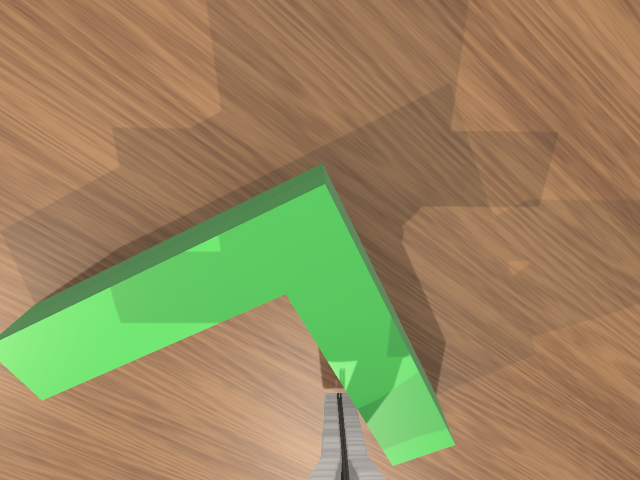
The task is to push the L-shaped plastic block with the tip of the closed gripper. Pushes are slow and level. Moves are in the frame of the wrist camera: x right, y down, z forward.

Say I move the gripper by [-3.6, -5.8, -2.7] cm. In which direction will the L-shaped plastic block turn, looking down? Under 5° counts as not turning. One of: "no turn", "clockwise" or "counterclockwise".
no turn

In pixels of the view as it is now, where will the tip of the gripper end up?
[214, 244]

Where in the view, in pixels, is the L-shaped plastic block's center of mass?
[266, 316]

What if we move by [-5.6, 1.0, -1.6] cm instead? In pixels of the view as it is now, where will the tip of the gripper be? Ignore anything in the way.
[157, 465]

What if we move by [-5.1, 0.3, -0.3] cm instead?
[188, 424]
